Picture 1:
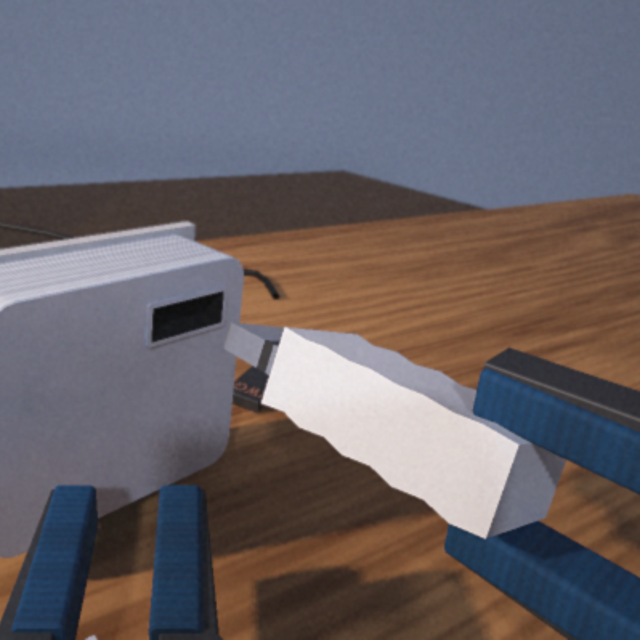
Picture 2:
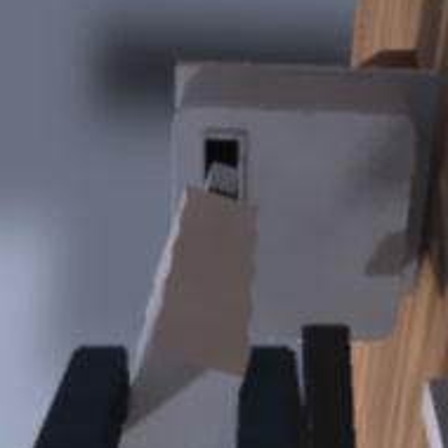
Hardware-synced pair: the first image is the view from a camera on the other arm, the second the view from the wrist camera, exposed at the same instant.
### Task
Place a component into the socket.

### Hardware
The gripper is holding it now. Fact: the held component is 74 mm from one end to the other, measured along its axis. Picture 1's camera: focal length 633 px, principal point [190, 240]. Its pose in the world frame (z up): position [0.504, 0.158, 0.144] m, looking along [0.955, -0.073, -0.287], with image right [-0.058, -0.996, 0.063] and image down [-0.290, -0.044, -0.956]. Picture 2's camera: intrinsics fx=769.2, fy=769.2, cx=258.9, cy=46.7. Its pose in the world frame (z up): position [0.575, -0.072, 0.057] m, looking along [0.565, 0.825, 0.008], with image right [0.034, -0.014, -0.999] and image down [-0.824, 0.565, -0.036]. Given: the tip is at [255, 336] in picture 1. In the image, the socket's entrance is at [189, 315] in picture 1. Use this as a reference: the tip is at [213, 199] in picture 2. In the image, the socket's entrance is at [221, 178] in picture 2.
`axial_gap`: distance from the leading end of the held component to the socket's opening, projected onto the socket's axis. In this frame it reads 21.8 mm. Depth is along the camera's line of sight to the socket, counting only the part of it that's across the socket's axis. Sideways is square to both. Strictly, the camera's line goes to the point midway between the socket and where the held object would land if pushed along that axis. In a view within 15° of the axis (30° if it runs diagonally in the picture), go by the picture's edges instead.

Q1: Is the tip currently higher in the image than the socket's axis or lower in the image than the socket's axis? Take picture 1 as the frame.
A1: Higher
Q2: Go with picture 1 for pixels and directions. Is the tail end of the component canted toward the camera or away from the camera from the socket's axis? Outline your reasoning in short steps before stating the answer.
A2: Tip at [255, 336]
50 mm back along its center line: [417, 422]
If it were straight, that would be at [421, 423]
The difference has a component of 3.5 px toward the camera
At about 1.99 px/mm, that's 3.5 / 1.99 = 1.8 mm
Its tail end leans asin(1.8 / 50) = 2° that way, so its tip points away from the camera
Answer: Toward
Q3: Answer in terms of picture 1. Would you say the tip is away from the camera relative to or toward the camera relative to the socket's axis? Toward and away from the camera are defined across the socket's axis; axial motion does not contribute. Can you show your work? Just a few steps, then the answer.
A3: Picture 1: tip at [255, 336], socket at [189, 315]
Picture 2: tip at [213, 199], socket at [221, 178]
Let g be the gap along the axis, d the offset away from picture 1's camera, and s the offset downward in picture 1
s ≈ -3.7 mm
In picture 1 it looks 18.7 mm out along the axis: 0.72 g + 0.69 d + 0.01 s = 18.7
In picture 2 it looks 5.9 mm out along the axis: 0.49 g - 0.78 d + 0.39 s = 5.9
Solving: g = 21.9 mm, d = 4.3 mm
Answer: Away
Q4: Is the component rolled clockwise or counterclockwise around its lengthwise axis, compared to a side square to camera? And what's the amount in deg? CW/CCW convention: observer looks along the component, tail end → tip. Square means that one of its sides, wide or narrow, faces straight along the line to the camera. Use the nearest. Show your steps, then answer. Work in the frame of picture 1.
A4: Across its tip, its midline runs from [252, 348] to [259, 325]
Square to the camera, that would run from [250, 348] to [261, 325]
So it's rolled about 16° counterclockwise
Answer: 16° counterclockwise
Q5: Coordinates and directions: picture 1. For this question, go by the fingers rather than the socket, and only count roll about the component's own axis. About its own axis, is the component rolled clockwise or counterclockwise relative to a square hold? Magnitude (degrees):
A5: 19° clockwise
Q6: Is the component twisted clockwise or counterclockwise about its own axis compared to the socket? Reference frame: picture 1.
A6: Clockwise
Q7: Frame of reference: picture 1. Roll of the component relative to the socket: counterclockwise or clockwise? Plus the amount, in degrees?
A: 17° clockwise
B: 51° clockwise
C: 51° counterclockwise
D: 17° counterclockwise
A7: A
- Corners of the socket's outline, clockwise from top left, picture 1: [153, 308], [224, 290], [221, 322], [151, 342]
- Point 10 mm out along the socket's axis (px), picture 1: [211, 328]
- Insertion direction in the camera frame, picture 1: [-0.63, -0.26, 0.73]
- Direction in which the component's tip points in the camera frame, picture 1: [-0.61, -0.25, 0.75]
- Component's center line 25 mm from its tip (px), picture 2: [204, 255]
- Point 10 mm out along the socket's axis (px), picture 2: [218, 195]
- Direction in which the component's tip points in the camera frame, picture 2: [0.04, -0.37, 0.93]
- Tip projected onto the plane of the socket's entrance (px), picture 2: [218, 161]
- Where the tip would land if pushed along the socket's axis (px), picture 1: [204, 309]
